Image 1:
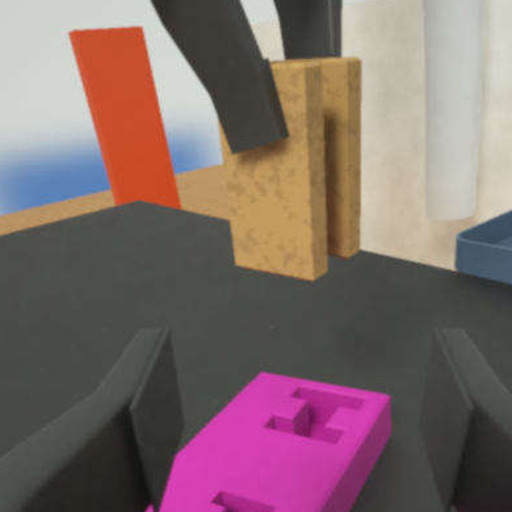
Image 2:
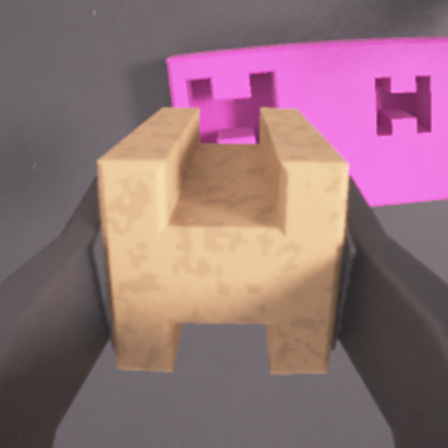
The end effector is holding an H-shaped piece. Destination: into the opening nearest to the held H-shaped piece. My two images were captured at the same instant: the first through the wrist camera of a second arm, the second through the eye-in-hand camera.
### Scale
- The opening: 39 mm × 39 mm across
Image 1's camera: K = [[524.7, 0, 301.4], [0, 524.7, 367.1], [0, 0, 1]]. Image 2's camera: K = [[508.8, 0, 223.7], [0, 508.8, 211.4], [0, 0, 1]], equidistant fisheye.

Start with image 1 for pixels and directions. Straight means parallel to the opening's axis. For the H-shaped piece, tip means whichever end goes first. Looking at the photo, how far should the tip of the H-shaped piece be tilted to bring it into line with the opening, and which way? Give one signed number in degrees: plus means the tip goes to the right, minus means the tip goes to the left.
3°
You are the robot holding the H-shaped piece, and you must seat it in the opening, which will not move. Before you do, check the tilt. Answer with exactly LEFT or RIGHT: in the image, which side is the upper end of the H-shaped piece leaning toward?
RIGHT
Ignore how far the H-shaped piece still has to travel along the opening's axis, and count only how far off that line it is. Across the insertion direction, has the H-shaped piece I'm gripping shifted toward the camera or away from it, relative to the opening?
It has shifted away from the camera.
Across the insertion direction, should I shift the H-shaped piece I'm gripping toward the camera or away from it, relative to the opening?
I should shift it toward the camera.
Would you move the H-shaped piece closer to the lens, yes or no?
Yes
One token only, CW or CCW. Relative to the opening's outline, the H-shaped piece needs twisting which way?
CCW
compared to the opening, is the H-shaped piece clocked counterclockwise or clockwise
clockwise
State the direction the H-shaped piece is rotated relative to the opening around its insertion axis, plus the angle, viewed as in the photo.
clockwise, 6°
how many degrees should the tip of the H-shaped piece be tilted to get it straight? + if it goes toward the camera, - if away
+2°
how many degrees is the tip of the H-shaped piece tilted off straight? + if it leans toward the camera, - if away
-2°
